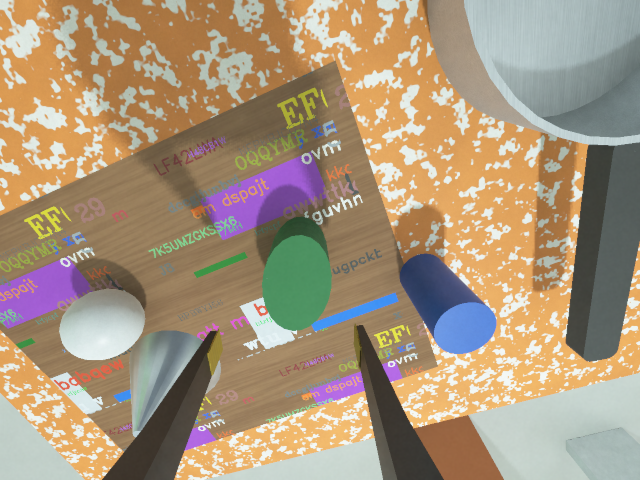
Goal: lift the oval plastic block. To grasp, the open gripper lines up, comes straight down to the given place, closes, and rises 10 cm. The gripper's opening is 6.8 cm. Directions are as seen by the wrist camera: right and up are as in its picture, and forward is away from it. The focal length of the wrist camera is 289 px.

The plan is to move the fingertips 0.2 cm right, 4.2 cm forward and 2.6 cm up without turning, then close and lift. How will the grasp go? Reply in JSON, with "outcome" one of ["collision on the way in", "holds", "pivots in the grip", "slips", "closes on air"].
{"outcome": "holds"}

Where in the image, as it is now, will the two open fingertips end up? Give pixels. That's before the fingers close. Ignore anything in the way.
(246, 277) and (349, 273)
